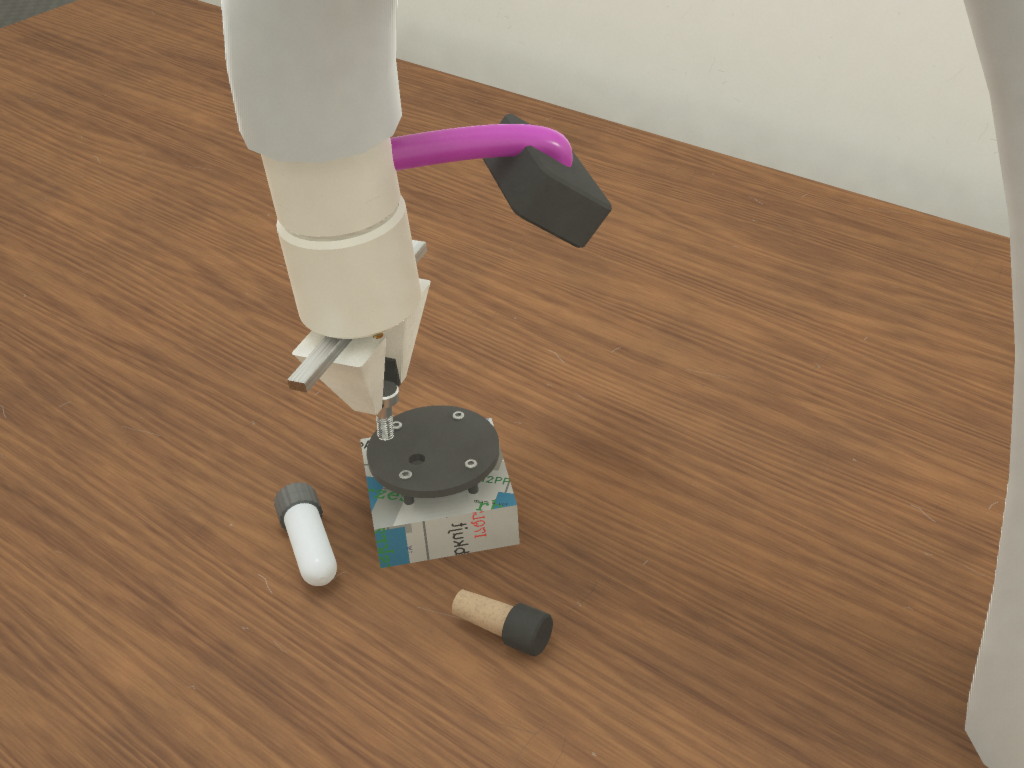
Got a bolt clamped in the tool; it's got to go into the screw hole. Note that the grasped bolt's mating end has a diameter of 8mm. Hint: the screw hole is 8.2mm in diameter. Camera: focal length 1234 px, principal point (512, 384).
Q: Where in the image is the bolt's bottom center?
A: (385, 436)

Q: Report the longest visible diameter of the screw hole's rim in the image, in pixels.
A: 17

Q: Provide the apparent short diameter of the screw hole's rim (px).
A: 11

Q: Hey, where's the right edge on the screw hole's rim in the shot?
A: (425, 458)

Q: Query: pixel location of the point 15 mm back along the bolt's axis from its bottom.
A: (384, 411)

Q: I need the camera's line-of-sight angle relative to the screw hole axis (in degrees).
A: 50

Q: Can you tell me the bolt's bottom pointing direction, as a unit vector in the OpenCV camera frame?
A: [-0.01, 0.81, 0.59]

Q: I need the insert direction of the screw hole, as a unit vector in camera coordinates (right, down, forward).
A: [0.05, 0.80, 0.60]

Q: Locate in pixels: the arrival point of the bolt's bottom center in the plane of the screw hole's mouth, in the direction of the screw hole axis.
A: (387, 446)

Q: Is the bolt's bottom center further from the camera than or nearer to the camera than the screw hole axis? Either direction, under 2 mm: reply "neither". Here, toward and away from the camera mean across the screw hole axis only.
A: Further

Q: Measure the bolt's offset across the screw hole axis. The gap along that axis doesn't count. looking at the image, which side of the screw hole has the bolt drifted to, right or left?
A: left

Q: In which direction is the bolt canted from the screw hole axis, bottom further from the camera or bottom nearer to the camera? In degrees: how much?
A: 1° nearer
